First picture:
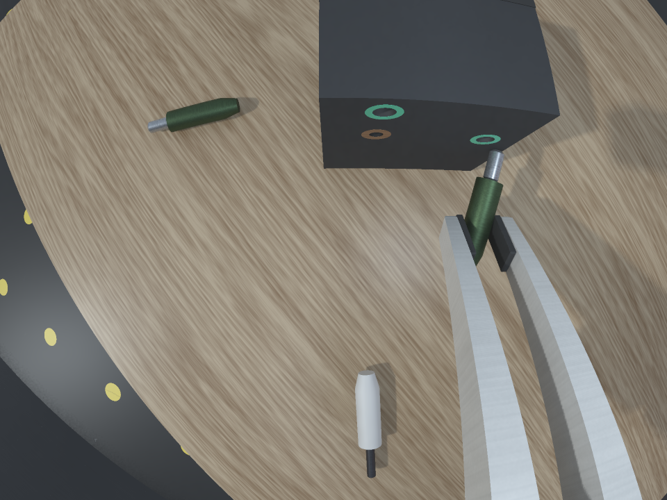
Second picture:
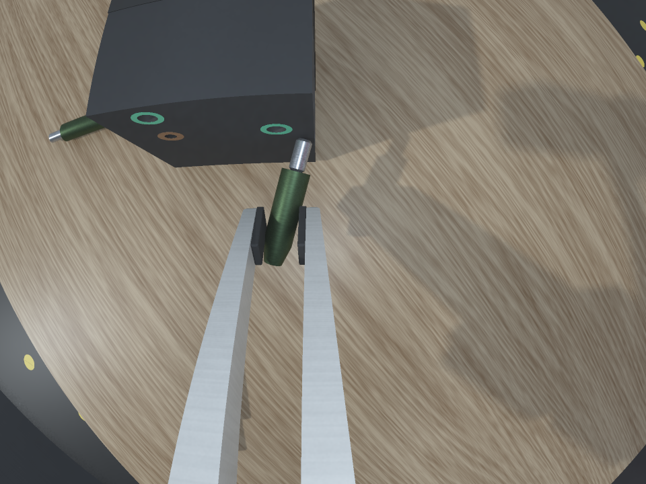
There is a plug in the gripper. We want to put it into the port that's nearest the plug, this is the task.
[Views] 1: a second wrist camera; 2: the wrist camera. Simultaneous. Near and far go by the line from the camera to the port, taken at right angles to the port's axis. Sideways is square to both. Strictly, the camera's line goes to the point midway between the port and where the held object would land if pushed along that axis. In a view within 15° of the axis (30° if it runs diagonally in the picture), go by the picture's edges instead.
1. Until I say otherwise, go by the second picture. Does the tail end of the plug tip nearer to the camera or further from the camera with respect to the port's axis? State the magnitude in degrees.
Further, 13.3°

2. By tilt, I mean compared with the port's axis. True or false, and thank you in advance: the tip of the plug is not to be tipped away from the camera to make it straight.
False

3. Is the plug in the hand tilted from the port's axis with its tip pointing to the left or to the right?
Right

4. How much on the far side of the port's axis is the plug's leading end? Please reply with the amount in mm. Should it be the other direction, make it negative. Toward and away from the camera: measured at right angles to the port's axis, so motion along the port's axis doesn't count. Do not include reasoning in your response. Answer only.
8

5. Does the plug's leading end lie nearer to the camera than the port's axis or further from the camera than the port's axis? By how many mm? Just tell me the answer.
Further, 8 mm

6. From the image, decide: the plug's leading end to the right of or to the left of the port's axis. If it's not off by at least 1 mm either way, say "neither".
Right

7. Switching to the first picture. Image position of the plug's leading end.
[497, 151]

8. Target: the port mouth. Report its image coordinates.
[485, 139]

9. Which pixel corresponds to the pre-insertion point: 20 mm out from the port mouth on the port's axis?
[490, 201]

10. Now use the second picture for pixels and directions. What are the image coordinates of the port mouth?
[276, 129]

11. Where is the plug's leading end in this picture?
[304, 139]

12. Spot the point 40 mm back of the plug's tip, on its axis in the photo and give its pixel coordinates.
[275, 253]

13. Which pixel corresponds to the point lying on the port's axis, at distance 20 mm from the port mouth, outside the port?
[275, 192]

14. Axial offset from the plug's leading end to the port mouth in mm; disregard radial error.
1 mm

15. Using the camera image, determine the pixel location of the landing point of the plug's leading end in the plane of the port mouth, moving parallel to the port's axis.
[304, 137]

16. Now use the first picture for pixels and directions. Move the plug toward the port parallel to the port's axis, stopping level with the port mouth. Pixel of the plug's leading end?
[497, 148]

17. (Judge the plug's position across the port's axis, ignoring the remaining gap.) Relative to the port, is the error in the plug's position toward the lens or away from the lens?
Away from the lens
